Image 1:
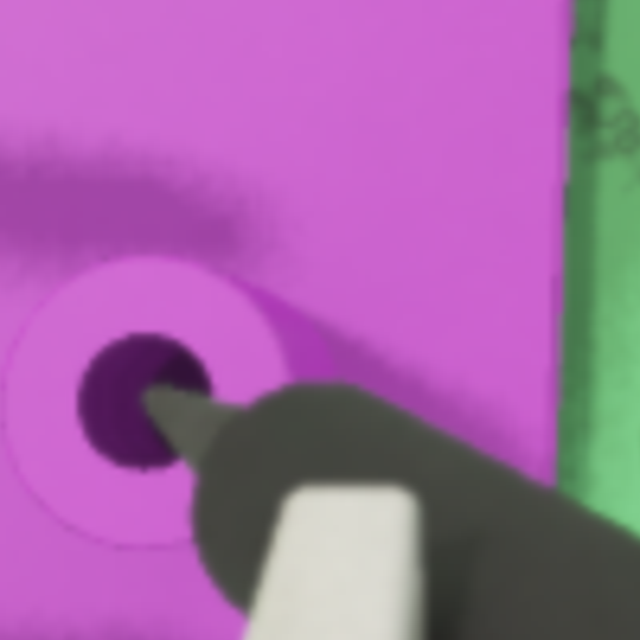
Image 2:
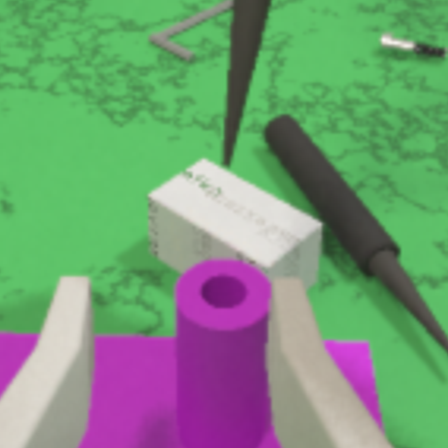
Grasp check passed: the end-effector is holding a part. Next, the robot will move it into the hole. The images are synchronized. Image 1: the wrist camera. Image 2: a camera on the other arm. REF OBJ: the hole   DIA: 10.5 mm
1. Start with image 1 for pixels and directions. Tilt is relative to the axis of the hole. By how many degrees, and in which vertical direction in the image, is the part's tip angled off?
8° up
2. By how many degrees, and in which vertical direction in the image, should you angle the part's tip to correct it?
8° down
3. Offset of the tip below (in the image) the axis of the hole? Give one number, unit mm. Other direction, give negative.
0.0
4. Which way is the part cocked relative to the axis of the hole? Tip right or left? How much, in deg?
left, 19°
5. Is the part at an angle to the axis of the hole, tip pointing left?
yes
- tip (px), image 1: (157, 399)
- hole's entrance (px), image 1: (145, 401)
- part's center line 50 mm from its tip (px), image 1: (343, 526)
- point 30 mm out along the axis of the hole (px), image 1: (88, 398)
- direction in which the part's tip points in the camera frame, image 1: [-0.32, -0.01, 0.95]
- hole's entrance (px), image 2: (223, 291)
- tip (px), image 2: (225, 166)
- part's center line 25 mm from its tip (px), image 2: (244, 47)
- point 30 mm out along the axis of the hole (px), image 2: (226, 184)
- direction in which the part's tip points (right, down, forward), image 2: [-0.13, 0.95, 0.27]
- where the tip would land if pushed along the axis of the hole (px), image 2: (223, 276)
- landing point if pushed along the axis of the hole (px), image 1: (208, 402)
